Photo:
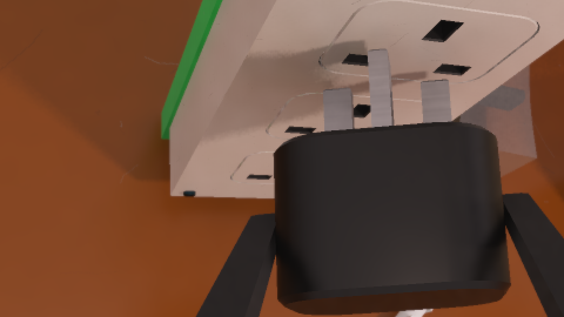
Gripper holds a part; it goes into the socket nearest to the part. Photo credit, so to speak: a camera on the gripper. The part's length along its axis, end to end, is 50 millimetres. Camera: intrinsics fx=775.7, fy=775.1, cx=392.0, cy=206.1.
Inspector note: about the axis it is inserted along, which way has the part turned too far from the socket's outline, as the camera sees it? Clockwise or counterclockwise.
counterclockwise
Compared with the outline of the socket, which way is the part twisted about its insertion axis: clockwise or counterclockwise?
It's twisted counterclockwise.
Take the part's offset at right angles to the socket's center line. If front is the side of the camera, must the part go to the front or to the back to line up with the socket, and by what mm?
To the front, 3.8 mm.
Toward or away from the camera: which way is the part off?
Away from the camera
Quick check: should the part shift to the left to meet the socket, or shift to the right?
It should shift to the right.
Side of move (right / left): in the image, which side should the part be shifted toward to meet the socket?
Right
